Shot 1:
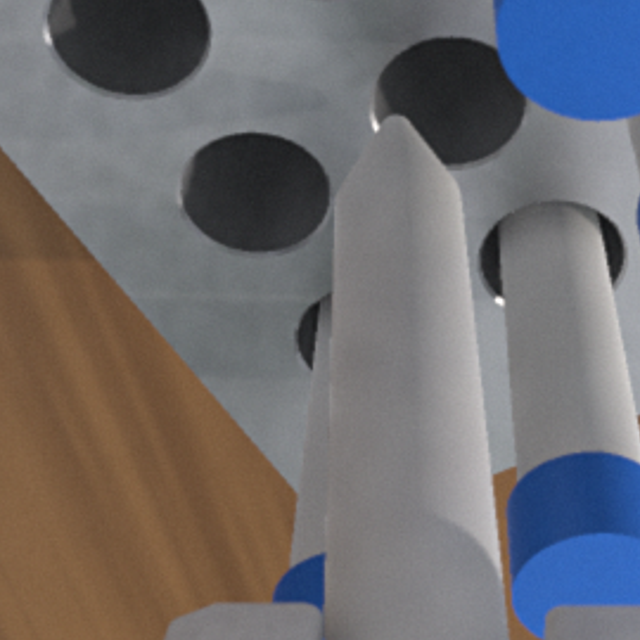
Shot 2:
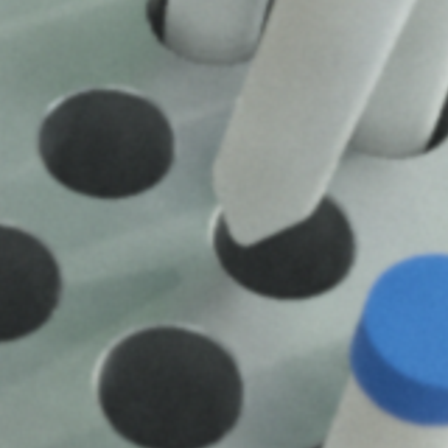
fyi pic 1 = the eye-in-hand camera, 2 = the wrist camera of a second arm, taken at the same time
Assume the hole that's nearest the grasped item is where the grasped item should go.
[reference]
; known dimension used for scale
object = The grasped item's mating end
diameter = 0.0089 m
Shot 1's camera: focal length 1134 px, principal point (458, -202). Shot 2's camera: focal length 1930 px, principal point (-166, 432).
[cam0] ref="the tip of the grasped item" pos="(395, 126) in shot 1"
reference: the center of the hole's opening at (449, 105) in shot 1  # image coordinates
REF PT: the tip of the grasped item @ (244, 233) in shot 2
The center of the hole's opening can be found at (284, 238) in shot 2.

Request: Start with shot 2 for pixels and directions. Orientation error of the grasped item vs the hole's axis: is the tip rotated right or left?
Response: Left
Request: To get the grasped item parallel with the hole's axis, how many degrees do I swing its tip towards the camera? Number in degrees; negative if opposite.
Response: 1
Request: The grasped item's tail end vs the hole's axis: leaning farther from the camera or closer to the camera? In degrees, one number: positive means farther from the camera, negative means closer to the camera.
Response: -1
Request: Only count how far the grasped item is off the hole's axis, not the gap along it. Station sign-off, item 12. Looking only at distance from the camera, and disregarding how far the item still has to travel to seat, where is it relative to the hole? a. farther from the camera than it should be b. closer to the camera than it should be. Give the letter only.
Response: b
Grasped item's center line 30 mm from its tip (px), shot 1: (411, 518)
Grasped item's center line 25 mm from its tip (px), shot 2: (322, 50)
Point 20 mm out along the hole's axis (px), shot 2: (325, 92)
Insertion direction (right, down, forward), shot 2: [0.04, 0.48, 0.88]
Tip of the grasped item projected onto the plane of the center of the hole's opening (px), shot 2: (239, 253)
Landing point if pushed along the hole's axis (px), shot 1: (396, 102)
